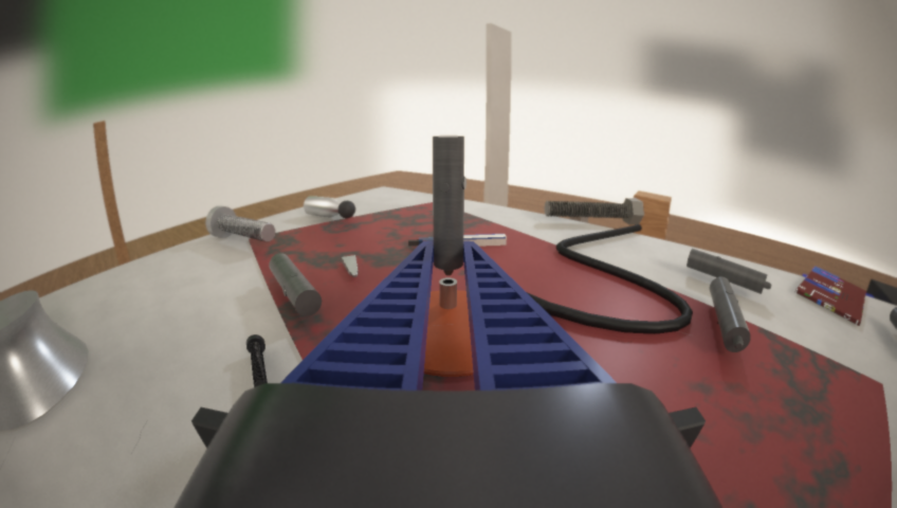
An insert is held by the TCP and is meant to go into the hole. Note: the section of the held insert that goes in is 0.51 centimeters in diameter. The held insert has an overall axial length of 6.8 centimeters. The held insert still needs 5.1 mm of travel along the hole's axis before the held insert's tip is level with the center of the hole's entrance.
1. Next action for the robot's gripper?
Move the insert 2 mm away from the camera. Then push it straight in.
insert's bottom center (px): [448, 274]
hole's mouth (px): [448, 281]
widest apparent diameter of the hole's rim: 11 px
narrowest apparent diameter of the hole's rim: 5 px
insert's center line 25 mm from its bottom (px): [448, 226]
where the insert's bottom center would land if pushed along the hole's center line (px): [448, 283]
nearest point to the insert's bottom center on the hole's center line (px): [448, 272]
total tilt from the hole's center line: 0°
